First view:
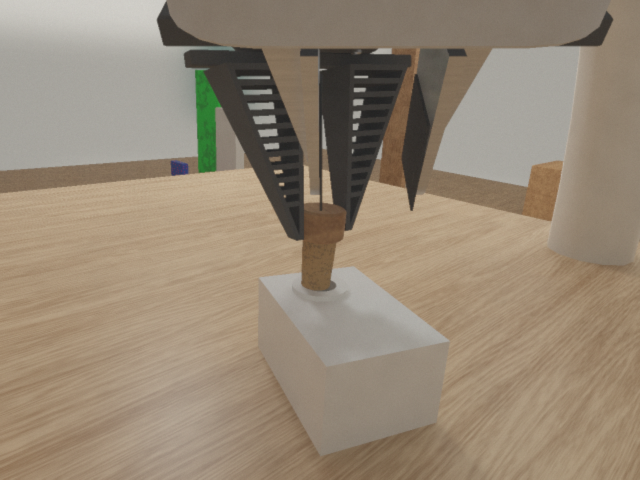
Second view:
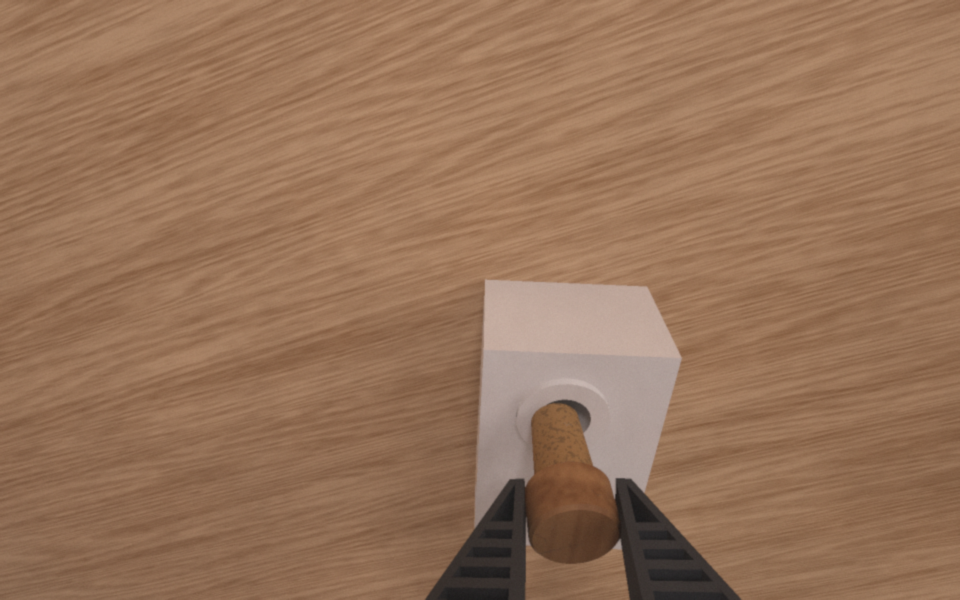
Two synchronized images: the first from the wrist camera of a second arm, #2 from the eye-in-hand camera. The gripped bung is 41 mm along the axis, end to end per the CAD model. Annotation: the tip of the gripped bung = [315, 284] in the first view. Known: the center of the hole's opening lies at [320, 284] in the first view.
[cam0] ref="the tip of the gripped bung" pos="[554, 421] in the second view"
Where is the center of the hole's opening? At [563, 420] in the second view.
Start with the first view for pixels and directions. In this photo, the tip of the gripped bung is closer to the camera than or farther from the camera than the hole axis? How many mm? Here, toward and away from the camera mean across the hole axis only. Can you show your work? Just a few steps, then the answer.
The first view: tip at [315, 284], hole at [320, 284]
The second view: tip at [554, 421], hole at [563, 420]
Let g be the gap along the axis, d the offset away from the first view's camera, and s the offset to the right in the first view
s ≈ -2.5 mm
In the first view it looks -0.1 mm out along the axis: 0.91 g + 0.4 d = -0.1
In the second view it looks -0.2 mm out along the axis: 0.69 g - 0.57 d + 0.45 s = -0.2
Solving: g = 0.4 mm, d = -1.1 mm
Final answer: Closer, 1.1 mm

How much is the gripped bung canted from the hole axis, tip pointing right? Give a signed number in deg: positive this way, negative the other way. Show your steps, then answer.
Tip at [315, 284]
30 mm back along its center line: [320, 229]
If it were straight, that would be at [318, 229]
The difference has a component of 2.2 px right
At about 2.0 px/mm, that's 2.2 / 2.0 = 1.1 mm
Its tail end leans asin(1.1 / 30) = 2° that way, so its tip points left
Final answer: -2

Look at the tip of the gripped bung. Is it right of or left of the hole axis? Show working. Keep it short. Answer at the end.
Tip at [315, 284], hole at [320, 284]
Gap along the axis ≈ 0.4 mm
Pushed straight in, it lands at [315, 285]
Its miss has a component of 4.7 px left
Scale that way ≈ 1.91 px/mm
Offset = 4.7 / 1.91 = 2.5 mm
Final answer: Left

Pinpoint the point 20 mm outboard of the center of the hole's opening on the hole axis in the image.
[322, 248]

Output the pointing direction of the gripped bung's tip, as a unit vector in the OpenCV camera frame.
[-0.09, 0.94, 0.33]

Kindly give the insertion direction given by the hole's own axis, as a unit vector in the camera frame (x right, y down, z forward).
[-0.06, 0.94, 0.33]

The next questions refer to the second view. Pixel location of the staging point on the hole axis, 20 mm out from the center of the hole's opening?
[571, 469]

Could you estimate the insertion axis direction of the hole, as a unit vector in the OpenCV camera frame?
[0.02, -0.51, 0.86]

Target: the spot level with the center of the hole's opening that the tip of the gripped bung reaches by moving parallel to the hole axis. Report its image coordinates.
[554, 420]

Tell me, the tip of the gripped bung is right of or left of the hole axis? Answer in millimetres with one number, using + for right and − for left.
-2.7

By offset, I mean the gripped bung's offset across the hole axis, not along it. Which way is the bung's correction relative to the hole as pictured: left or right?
Right
